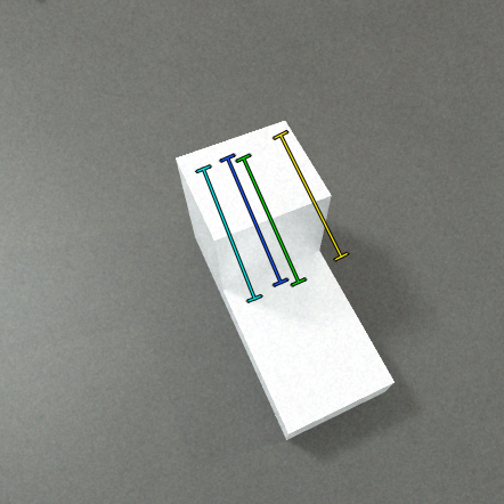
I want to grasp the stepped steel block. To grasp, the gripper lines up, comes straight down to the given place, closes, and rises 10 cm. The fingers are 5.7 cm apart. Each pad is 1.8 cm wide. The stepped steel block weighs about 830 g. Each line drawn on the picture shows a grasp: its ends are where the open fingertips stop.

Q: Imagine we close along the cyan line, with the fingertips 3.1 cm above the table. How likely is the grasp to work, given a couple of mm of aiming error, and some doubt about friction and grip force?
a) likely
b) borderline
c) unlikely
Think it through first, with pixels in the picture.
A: Open fingertips: (203, 168) and (254, 298)
Way in: clear.
The fingers overlap it by 2.2 cm from their tips.
Width at the pads: 3.4 cm
Once gripped, the pads press on it head-on.
Weight: about 830 g
Center of mass: (269, 258), 1.8 cm horizontally from the middle of where it's gripped
The pads can hold that.
Answer: a
